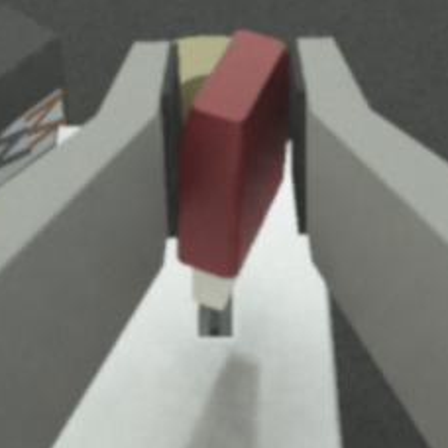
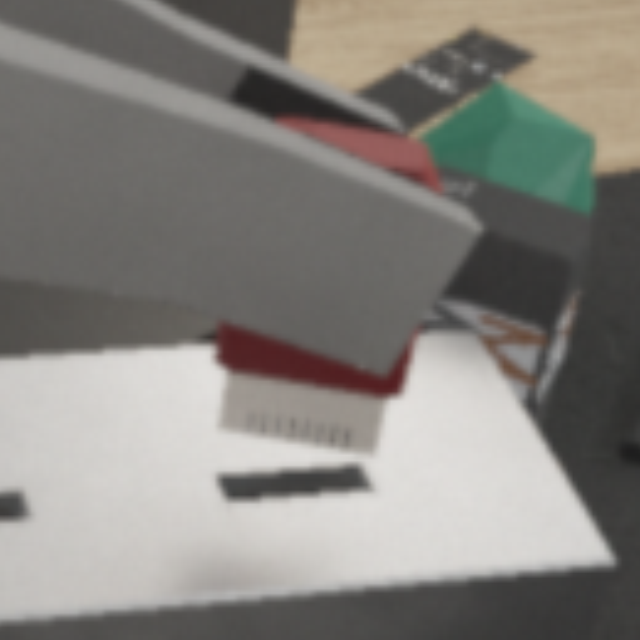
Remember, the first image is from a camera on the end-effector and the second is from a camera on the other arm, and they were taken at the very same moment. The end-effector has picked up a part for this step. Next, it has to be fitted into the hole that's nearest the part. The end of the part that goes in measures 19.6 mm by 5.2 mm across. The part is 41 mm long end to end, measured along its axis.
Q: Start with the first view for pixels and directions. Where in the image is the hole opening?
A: (215, 286)
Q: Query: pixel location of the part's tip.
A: (230, 259)
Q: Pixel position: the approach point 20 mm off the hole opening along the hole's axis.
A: (218, 209)
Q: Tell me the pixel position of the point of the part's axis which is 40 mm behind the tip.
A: (239, 77)
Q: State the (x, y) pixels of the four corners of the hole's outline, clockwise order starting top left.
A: (198, 239), (232, 239), (233, 337), (197, 337)
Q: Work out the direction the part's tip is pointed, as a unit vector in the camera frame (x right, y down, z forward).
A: [-0.05, 0.69, 0.73]
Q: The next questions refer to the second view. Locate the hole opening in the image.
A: (295, 483)
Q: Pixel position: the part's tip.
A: (297, 432)
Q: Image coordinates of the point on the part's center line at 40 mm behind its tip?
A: (349, 148)
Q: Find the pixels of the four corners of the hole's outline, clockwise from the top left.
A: (212, 474), (362, 462), (376, 491), (225, 504)
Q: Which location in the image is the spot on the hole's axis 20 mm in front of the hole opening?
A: (319, 354)
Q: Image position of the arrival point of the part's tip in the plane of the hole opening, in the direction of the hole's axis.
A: (285, 494)
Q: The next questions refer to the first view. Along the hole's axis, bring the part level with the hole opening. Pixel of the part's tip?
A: (228, 296)
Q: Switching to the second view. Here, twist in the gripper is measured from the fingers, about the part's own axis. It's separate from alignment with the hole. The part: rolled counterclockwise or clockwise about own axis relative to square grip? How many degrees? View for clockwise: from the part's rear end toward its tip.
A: clockwise, 22 degrees
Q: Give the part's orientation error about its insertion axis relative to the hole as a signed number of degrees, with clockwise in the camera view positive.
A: 22°
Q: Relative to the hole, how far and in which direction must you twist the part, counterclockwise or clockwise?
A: Twist it 22° counterclockwise.
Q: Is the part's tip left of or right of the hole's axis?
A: left
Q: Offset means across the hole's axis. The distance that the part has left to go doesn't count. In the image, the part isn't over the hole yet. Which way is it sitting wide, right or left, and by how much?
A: Left, 1 mm
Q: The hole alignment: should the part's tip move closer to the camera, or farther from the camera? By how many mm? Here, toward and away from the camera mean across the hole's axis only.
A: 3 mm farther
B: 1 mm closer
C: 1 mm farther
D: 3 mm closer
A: A
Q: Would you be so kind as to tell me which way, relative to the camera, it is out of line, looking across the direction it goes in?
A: Toward the camera
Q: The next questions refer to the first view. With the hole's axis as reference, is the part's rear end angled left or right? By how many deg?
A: 0 degrees
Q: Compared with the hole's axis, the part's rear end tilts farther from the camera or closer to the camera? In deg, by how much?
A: 0 degrees
